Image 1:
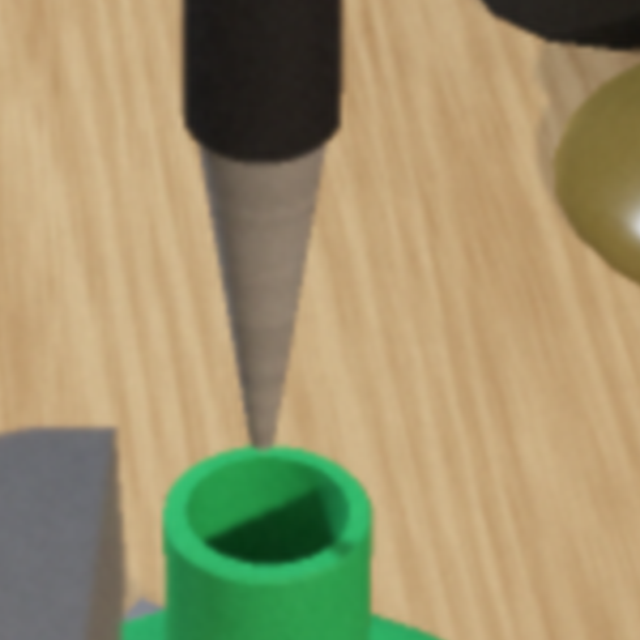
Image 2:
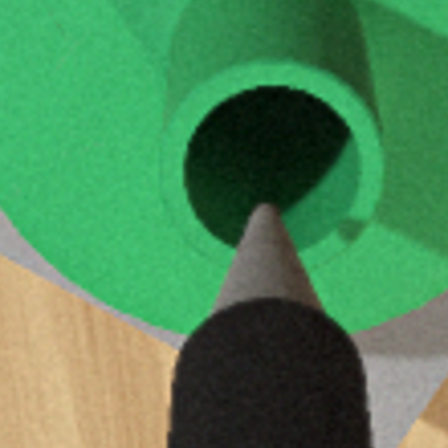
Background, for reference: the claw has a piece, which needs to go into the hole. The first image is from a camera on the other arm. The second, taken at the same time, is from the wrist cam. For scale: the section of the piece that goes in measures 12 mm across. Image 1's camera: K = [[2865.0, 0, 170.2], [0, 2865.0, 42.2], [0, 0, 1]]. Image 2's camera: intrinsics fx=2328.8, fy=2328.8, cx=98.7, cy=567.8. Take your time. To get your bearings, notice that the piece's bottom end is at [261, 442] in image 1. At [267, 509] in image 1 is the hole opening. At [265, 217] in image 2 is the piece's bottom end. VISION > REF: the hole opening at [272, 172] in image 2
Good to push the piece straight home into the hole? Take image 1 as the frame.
Yes. It's lined up and straight, so push it straight in.
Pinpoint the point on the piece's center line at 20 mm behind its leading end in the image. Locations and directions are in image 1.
[261, 271]
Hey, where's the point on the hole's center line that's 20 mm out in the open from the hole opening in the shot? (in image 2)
[274, 250]
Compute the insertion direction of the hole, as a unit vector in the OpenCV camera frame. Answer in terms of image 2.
[0.05, -0.47, 0.88]
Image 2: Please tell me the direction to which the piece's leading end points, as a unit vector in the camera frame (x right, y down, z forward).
[0.06, -0.47, 0.88]
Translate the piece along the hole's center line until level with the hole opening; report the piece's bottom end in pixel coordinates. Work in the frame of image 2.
[265, 183]
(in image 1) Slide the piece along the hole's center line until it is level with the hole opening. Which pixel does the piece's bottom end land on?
[261, 516]
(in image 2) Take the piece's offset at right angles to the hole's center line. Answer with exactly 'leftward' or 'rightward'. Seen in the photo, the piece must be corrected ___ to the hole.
rightward
